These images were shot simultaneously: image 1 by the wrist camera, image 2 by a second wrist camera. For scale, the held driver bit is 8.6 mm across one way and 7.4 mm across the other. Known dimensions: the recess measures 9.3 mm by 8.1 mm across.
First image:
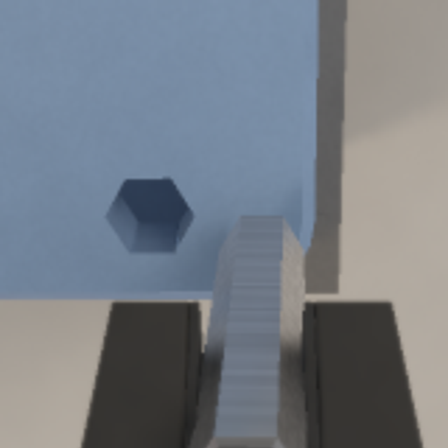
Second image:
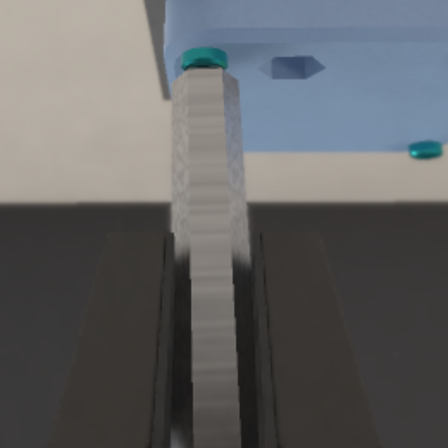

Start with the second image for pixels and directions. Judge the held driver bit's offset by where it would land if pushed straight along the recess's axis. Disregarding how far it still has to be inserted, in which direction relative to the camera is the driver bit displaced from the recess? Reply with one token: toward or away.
toward
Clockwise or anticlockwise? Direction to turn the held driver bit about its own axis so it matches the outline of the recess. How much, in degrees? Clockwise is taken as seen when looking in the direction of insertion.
0°
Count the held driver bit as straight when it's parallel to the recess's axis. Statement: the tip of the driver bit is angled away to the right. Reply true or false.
false
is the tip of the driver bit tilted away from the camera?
yes
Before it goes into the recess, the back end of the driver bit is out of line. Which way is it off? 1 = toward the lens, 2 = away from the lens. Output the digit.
1
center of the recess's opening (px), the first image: (150, 216)
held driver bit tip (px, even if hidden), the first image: (261, 248)
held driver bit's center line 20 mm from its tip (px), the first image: (255, 340)
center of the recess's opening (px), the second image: (291, 68)
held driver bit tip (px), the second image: (204, 77)
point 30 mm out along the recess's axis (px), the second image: (311, 335)
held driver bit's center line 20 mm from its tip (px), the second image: (210, 249)
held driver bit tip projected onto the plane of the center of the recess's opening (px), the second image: (204, 60)
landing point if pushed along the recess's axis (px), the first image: (261, 240)
